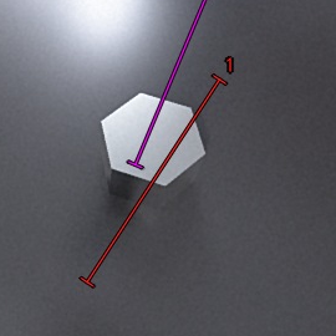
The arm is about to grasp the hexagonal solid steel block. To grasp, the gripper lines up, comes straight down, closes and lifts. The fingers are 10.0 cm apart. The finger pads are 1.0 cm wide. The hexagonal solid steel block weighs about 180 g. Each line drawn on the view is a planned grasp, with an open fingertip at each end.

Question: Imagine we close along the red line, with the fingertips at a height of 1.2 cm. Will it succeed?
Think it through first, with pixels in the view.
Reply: Open fingertips: (87, 282) and (219, 79)
Way in: clear.
The fingers overlap it by 1.1 cm from their tips.
Width at the pads: 3.5 cm
Once gripped, the pads press on it about 5° from head-on.
Weight: about 180 g
Center of mass: (149, 151), 0.8 cm horizontally from the middle of where it's gripped
The pads can hold that.
Answer: Yes.
